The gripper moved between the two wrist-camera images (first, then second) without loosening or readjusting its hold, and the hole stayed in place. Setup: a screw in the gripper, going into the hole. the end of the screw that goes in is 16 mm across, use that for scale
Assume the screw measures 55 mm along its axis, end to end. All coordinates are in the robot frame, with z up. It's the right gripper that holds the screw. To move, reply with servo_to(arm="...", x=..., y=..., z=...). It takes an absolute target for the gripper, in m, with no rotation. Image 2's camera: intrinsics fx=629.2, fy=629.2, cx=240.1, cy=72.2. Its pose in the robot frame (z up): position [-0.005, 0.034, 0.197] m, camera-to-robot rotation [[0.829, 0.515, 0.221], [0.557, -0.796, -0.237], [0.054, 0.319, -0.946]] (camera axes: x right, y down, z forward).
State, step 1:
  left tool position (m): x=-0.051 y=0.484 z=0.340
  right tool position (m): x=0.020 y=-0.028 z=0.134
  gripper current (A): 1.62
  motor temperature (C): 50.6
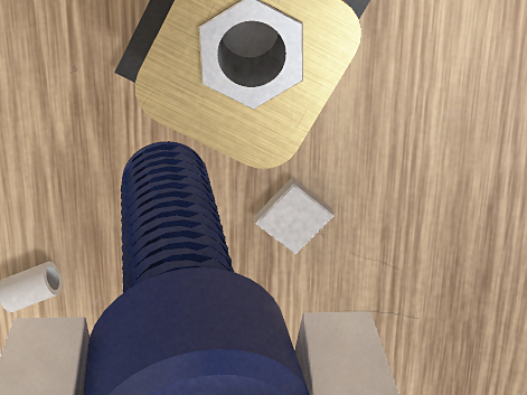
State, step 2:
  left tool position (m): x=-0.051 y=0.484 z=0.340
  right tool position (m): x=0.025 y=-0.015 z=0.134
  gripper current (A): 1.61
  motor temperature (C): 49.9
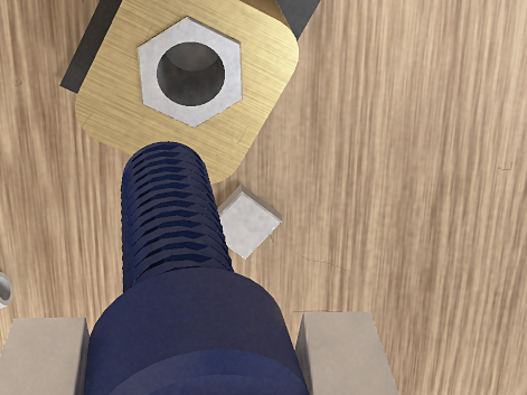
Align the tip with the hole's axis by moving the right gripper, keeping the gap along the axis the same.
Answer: servo_to(arm="right", x=0.026, y=-0.010, z=0.134)
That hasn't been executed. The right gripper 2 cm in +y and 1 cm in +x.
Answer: servo_to(arm="right", x=0.035, y=0.005, z=0.134)
